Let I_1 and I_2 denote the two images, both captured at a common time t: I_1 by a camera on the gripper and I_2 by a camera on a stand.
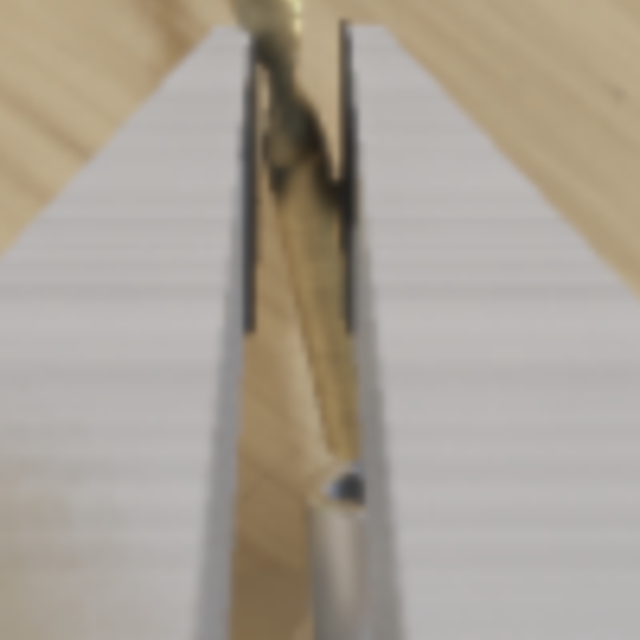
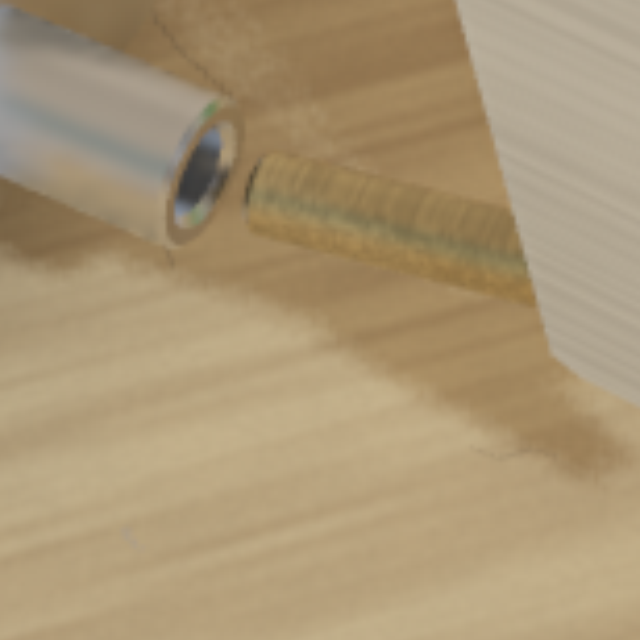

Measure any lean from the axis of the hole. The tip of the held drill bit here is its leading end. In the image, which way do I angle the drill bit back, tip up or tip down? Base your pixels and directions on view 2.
Tip up

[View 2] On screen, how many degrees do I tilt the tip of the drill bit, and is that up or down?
8°, up
